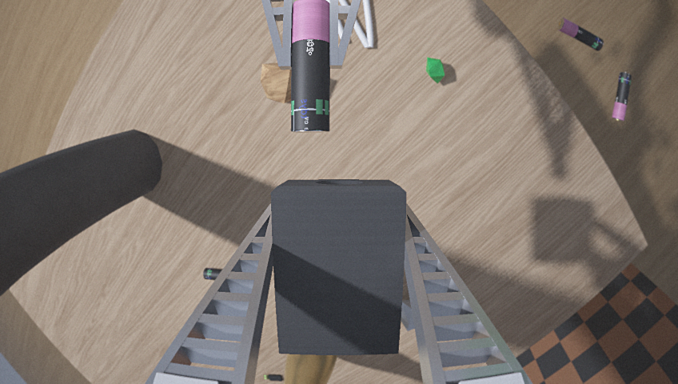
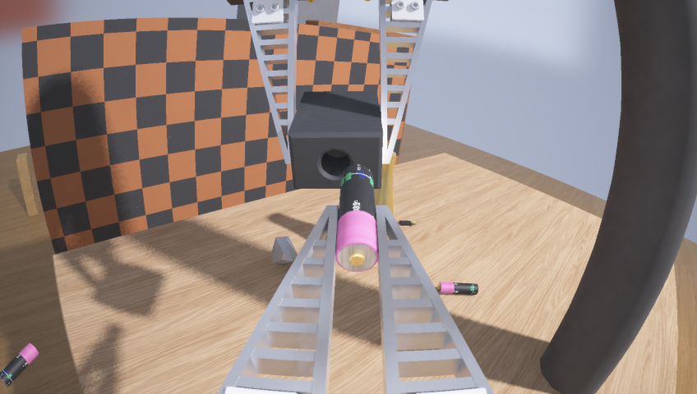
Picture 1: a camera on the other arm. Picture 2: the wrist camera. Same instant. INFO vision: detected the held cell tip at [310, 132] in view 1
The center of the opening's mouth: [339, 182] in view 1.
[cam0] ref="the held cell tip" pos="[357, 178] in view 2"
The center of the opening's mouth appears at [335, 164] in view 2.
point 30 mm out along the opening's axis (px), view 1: [339, 102]
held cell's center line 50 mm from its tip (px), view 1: [311, 4]
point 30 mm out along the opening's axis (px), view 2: [332, 200]
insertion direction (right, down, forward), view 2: [0.02, -0.56, 0.83]
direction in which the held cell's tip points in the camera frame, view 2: [0.02, -0.56, 0.83]
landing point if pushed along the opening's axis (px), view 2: [357, 157]
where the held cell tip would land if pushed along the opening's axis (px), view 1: [310, 183]
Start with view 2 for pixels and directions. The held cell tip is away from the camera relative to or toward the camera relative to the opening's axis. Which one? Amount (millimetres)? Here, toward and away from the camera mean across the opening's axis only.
toward, 4.6 mm
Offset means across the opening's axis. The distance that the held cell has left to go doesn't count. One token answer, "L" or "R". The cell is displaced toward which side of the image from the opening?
R
